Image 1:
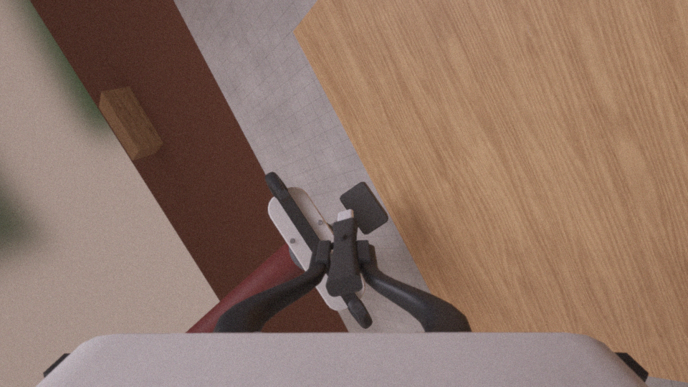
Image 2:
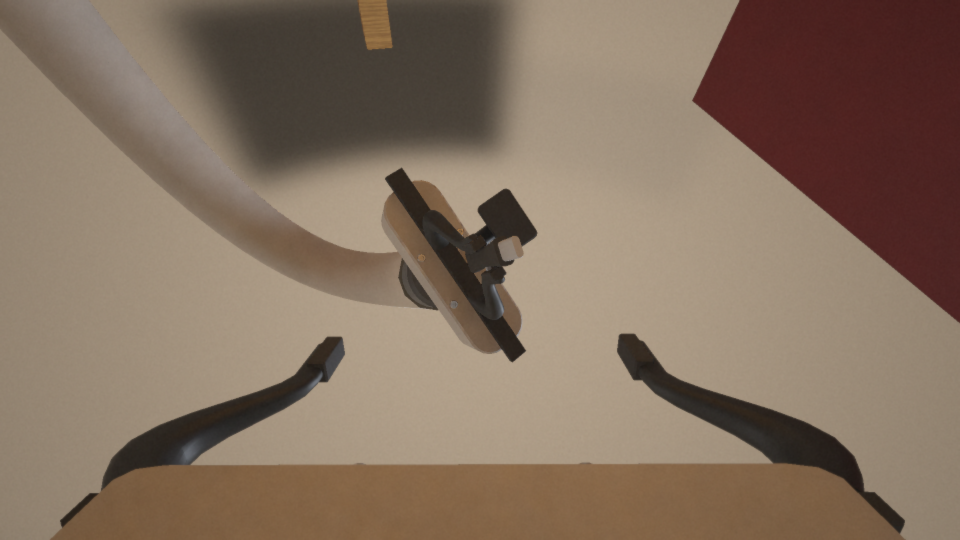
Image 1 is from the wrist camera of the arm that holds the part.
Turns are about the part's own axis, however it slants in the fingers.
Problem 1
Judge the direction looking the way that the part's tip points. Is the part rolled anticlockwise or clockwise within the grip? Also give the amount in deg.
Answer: 16° anticlockwise
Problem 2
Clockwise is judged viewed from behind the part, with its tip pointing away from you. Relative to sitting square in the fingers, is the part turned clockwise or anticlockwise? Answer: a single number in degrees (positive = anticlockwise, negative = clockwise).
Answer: 16
